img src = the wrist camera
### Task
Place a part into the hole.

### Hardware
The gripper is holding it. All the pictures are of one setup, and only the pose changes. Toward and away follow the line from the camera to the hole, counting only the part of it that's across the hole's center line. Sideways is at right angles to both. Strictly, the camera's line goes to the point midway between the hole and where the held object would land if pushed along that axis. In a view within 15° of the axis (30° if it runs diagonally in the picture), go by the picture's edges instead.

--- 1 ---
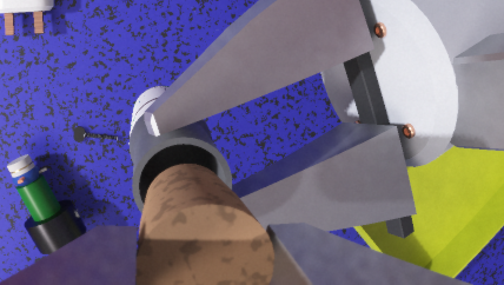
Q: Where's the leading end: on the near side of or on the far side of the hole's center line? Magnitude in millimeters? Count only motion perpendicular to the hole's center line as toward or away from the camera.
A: 0 mm
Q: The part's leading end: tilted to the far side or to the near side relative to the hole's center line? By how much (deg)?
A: 0.1 deg to the near side
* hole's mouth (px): [182, 185]

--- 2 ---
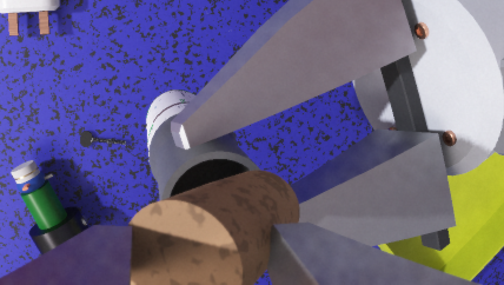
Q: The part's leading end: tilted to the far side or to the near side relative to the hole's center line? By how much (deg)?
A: 20.6 deg to the far side
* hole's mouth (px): [216, 204]

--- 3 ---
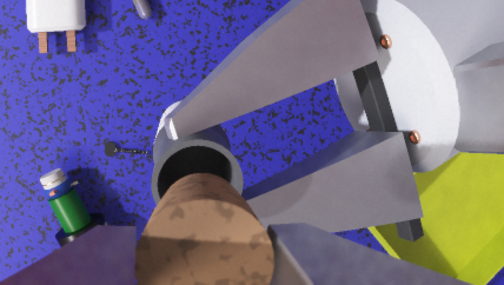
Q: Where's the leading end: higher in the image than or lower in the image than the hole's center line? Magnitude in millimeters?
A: 0 mm
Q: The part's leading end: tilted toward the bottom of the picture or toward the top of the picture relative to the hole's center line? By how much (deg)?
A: 2.2 deg down
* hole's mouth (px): [197, 184]

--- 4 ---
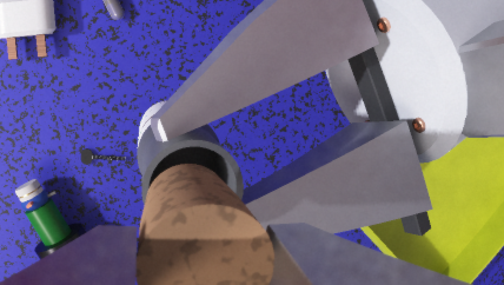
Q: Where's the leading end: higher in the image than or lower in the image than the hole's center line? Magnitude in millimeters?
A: 0 mm
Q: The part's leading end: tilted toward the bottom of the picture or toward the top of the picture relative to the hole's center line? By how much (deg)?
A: 3.1 deg up
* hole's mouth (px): [193, 189]

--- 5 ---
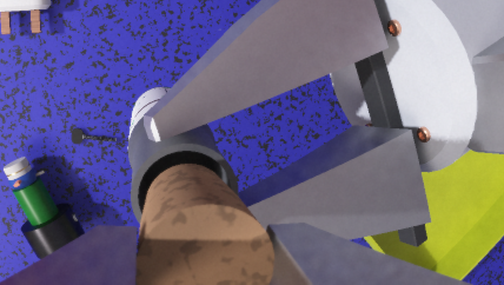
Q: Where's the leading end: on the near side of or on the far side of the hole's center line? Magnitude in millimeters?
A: 0 mm
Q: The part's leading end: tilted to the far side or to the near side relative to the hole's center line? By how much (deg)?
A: 0.0 deg
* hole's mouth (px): [185, 195]

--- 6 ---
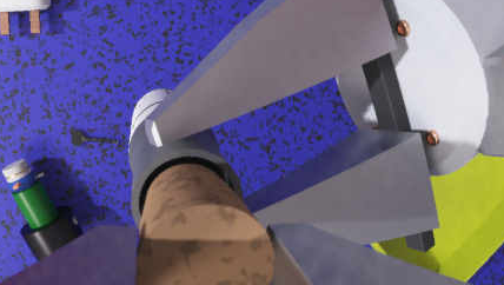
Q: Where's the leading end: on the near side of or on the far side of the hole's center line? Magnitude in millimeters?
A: 0 mm
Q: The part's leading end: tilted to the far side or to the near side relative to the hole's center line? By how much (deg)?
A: 0.1 deg to the near side
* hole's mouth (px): [187, 202]
